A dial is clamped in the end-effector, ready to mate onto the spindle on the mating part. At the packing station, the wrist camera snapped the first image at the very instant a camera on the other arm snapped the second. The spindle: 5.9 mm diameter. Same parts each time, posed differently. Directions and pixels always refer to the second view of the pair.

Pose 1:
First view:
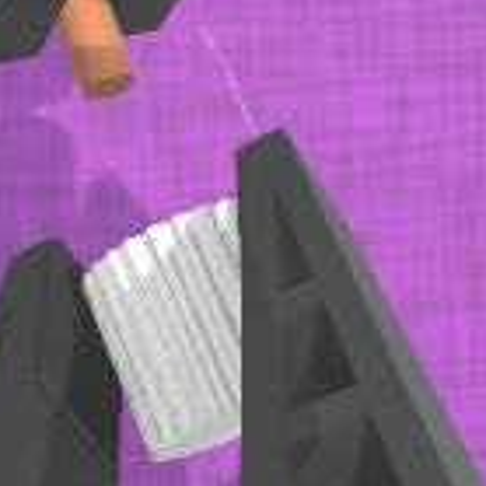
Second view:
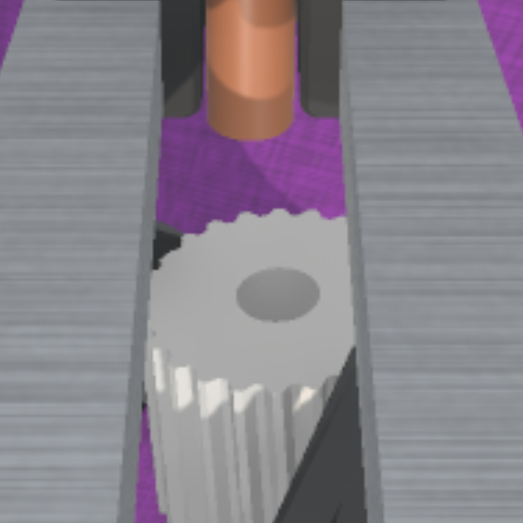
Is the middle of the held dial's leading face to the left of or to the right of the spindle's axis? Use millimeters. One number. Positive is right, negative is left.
2.1

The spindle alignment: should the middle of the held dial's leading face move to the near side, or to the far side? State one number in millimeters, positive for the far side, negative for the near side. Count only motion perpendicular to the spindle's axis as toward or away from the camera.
-2.3
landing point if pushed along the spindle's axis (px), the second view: (280, 97)
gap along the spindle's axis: 17.3 mm

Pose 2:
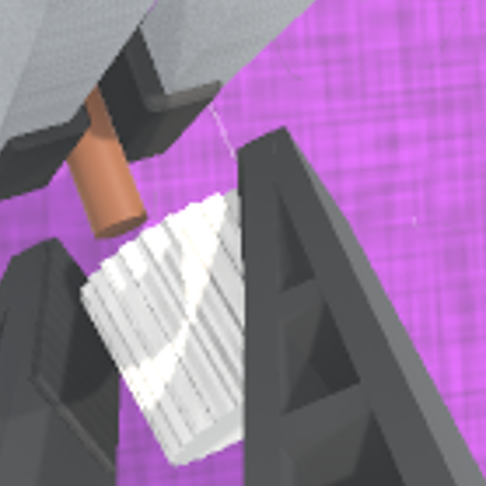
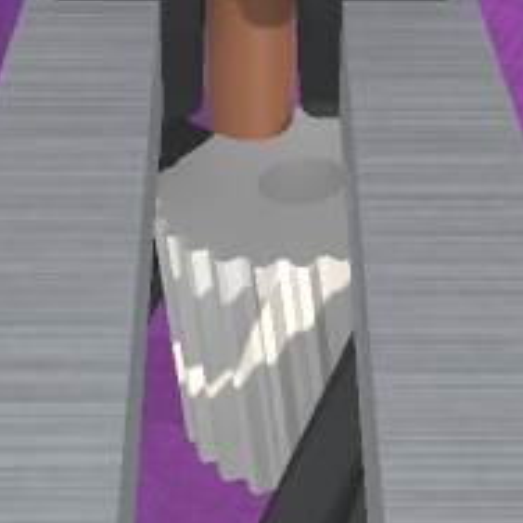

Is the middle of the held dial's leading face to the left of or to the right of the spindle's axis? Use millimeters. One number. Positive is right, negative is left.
3.6

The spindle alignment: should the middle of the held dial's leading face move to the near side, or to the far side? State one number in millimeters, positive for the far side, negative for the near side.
1.9
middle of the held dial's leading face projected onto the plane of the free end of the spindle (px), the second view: (303, 132)
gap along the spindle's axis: 3.8 mm

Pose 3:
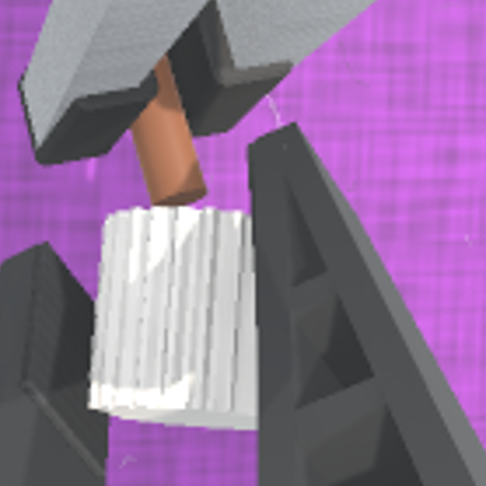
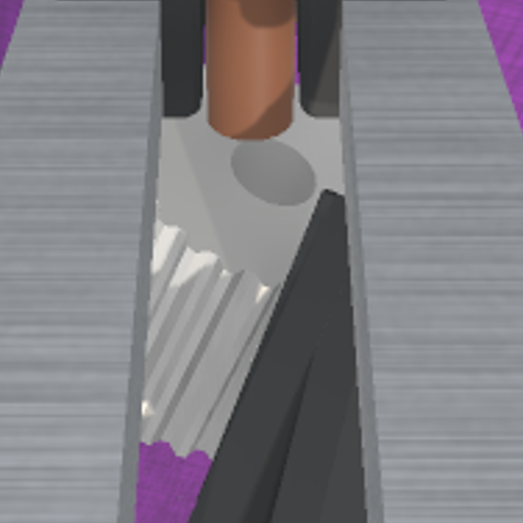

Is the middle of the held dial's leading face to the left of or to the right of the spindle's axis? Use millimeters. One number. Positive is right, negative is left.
1.6

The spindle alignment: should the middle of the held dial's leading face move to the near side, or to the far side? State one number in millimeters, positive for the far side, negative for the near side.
1.0
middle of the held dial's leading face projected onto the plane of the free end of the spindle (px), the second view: (274, 124)
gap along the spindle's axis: 3.8 mm

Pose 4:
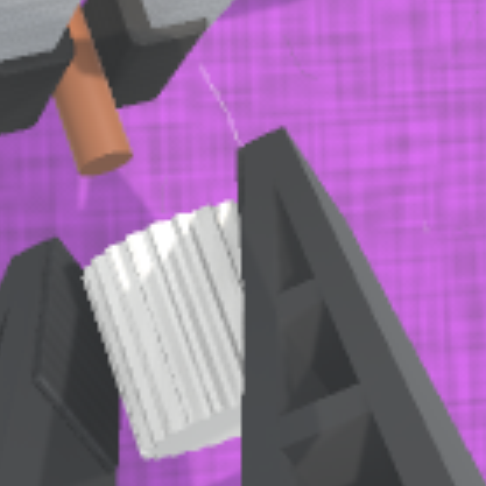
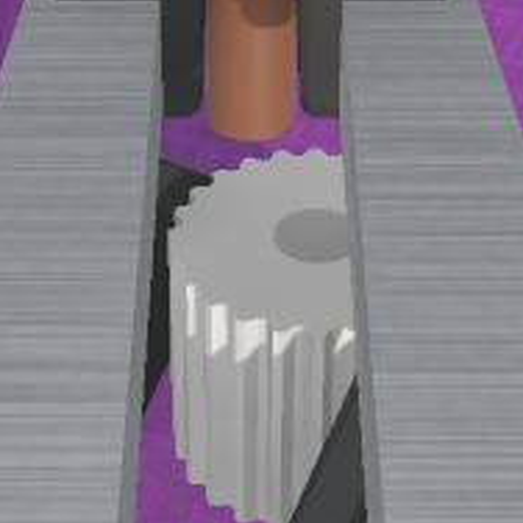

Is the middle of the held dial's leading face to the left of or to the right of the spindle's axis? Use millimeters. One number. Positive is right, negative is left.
4.7
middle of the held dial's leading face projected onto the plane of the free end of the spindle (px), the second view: (320, 117)
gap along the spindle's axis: 10.0 mm

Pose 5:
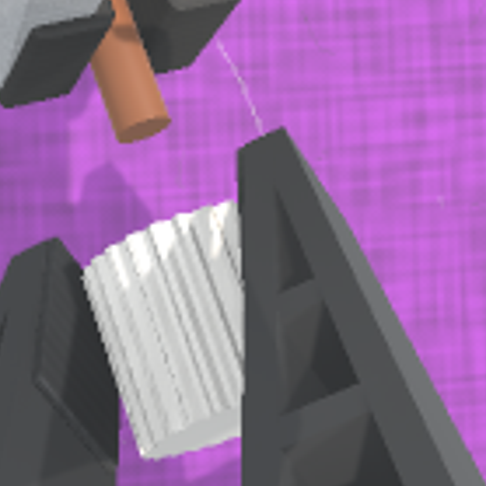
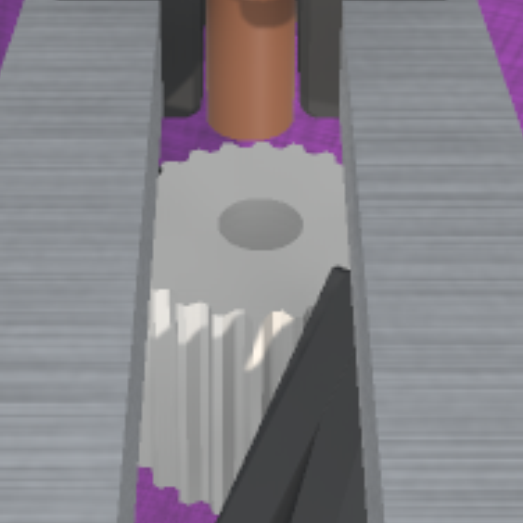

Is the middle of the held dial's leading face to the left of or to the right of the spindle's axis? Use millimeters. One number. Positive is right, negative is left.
0.8

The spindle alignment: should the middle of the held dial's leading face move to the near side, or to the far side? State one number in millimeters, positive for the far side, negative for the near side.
-3.1
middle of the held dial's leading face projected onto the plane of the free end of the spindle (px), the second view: (261, 90)
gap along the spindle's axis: 11.5 mm

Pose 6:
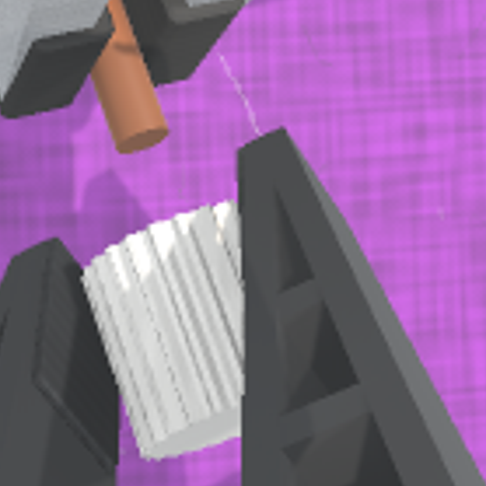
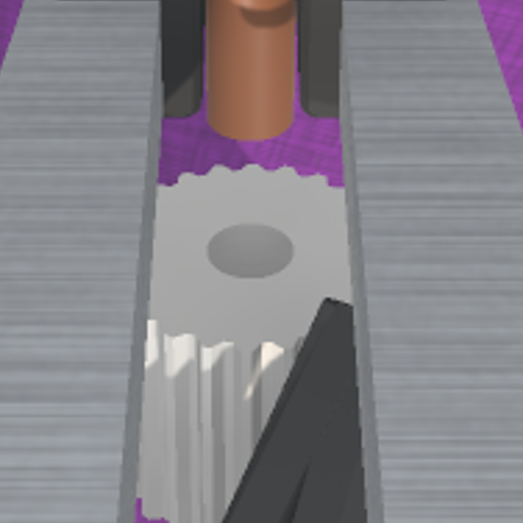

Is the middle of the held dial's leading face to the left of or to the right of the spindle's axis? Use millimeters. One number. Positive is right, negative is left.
0.0

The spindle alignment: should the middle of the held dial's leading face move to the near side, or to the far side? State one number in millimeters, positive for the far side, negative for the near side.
0.0
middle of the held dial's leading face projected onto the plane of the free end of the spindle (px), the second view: (250, 115)
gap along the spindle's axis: 11.4 mm
